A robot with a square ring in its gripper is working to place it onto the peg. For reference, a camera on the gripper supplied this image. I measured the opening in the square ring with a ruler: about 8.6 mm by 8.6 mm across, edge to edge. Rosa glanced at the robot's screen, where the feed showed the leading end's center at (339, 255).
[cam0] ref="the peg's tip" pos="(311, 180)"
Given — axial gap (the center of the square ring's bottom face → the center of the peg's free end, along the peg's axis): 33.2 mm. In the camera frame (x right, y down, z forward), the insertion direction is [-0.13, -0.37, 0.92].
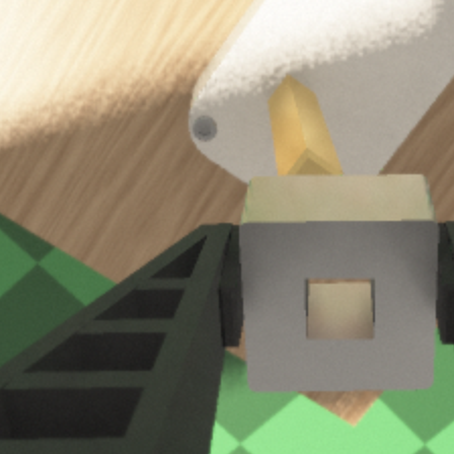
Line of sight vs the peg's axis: 17.5°
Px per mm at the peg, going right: 5.9
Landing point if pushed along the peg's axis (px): (320, 184)
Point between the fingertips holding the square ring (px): (339, 249)
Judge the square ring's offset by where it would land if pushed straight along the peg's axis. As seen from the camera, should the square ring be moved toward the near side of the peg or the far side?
near
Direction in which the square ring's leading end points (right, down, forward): [-0.04, -0.43, 0.90]
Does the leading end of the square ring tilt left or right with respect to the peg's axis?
Right
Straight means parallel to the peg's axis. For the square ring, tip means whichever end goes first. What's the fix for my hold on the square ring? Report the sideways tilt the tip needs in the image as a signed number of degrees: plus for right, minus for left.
-6.0°
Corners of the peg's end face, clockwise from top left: (308, 157), (335, 176), (315, 202), (287, 184)
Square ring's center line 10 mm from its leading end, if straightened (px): (346, 283)
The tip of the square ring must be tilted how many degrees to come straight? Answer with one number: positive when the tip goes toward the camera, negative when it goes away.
-2.6°
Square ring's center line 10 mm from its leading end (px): (339, 288)
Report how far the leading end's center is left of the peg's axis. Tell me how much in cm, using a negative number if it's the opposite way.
-0.12
